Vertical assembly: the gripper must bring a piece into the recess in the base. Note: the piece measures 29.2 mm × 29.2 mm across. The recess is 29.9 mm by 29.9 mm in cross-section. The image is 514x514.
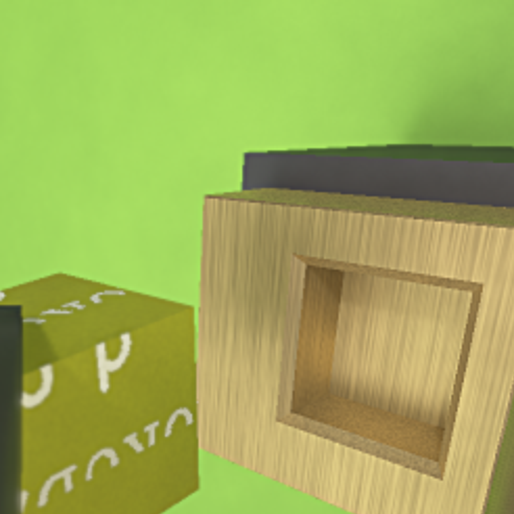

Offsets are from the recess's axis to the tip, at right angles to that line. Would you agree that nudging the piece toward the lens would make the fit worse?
No

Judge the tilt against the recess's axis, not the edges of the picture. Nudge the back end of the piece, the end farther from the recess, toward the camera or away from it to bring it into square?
Toward the camera

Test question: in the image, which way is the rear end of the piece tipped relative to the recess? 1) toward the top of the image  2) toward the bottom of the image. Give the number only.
2

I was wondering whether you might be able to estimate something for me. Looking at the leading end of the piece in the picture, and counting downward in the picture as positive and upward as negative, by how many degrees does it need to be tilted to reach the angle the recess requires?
+4.2°

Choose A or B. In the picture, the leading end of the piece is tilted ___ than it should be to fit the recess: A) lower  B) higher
B

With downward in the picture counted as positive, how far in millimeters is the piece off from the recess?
-12.4 mm

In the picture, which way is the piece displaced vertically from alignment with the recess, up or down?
Up
